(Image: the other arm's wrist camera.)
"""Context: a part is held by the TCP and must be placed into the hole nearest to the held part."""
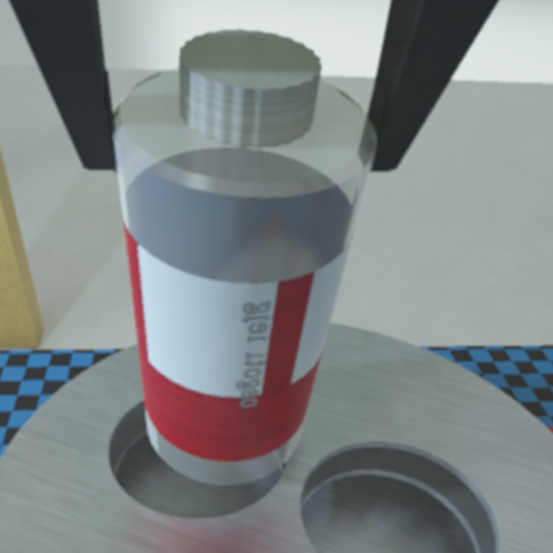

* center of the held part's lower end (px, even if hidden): [224, 420]
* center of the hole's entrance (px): [199, 444]
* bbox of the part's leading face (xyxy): [152, 367, 295, 482]
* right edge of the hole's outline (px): [287, 445]
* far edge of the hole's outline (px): [201, 385]
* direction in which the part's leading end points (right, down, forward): [-0.07, 0.60, 0.80]
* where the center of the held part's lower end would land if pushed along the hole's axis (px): [224, 430]
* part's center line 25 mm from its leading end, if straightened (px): [226, 373]
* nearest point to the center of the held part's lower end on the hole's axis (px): [199, 434]
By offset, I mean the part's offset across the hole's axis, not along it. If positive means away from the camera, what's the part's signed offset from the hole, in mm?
+7.9 mm
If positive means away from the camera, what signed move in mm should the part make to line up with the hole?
-7.9 mm
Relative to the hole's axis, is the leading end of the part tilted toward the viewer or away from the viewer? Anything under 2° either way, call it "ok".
away
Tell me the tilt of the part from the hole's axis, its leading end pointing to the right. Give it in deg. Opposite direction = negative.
-1
